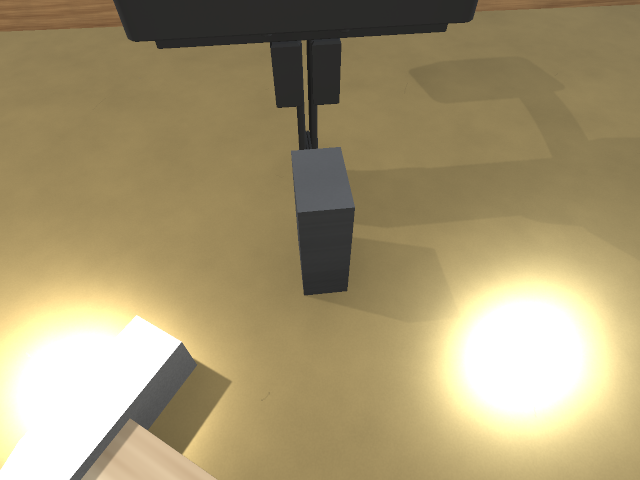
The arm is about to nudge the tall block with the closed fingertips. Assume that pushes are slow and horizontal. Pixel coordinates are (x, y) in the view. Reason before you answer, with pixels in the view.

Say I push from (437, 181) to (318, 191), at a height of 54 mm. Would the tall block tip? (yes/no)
Center of mass: (321, 225)
The push is 54 mm up, and the edge of the base is 11 mm past the center of mass.
Tipping takes table friction over about 0.2, and most tables have more.
Answer: yes
